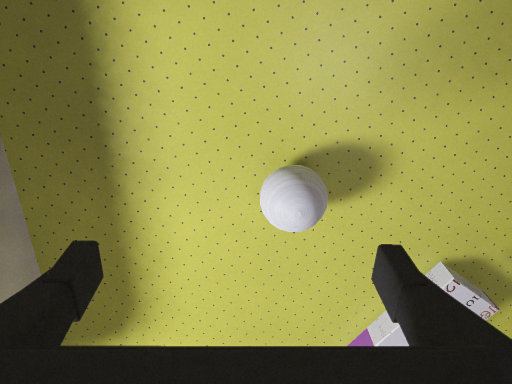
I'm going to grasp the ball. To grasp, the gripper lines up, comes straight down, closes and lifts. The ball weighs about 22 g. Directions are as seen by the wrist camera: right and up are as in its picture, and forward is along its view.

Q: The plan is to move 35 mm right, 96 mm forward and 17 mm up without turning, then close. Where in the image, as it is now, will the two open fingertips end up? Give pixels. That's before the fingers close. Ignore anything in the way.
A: [223, 204] and [381, 206]

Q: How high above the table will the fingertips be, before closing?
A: 20 mm

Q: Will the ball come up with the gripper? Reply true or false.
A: true
